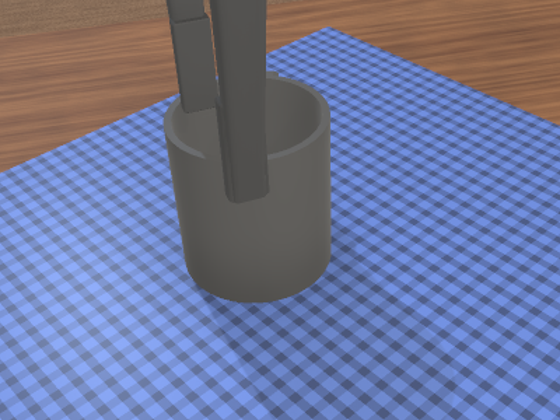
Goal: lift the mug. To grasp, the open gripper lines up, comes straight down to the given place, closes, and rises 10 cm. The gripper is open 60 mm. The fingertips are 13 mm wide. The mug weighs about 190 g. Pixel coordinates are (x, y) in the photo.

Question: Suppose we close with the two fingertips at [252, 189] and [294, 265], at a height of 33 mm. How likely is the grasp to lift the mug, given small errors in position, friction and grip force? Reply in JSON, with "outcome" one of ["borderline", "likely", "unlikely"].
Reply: {"outcome": "likely"}
